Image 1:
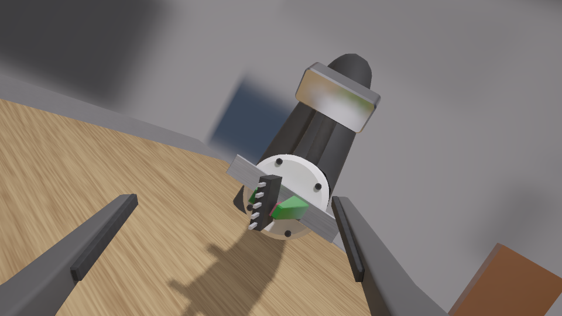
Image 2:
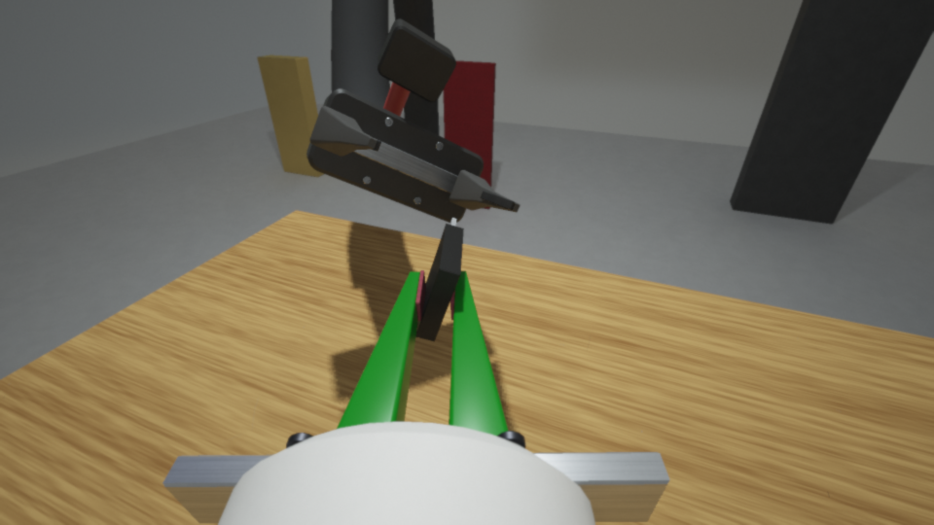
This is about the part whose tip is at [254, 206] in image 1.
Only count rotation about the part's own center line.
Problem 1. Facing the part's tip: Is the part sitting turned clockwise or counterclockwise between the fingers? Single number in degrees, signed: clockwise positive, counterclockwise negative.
-19

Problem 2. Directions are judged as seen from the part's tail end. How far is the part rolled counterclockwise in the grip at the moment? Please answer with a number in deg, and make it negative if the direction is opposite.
-19

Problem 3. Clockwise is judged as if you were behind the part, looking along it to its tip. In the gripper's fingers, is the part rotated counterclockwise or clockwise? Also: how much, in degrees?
19 degrees clockwise

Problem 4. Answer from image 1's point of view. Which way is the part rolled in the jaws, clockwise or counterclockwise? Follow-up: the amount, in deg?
19 degrees counterclockwise
